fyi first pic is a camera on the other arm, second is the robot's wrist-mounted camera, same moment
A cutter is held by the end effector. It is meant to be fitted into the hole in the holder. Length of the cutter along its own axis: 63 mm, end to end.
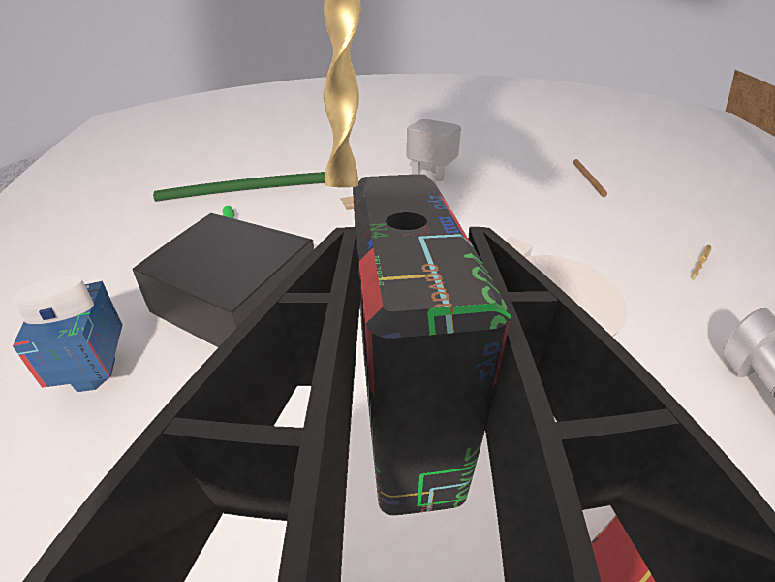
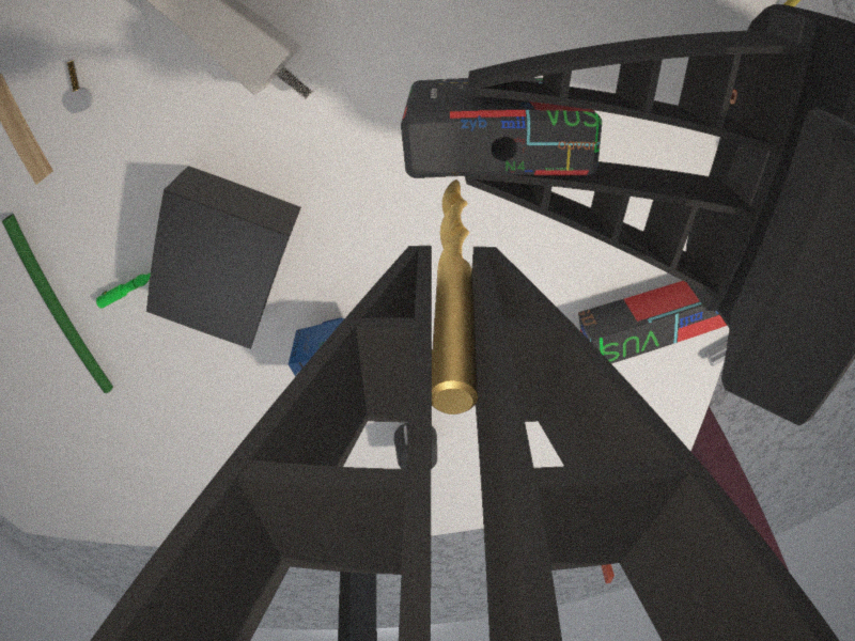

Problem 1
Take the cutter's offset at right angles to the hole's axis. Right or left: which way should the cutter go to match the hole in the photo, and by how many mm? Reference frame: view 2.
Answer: Right, 13 mm
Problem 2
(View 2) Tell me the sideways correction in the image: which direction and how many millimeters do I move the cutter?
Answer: Right, 13 mm
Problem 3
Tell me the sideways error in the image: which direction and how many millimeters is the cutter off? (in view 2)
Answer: Left, 13 mm
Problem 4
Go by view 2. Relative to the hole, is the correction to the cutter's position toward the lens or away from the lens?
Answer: Toward the lens
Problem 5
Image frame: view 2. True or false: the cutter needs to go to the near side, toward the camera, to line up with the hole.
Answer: True
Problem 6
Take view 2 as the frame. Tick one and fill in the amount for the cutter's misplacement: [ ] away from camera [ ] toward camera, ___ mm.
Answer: Away from camera, 7 mm
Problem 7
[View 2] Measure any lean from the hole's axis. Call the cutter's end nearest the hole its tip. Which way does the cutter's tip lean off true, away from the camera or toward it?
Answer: Away
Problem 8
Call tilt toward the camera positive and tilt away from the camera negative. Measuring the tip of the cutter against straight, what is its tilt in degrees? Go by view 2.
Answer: -3°
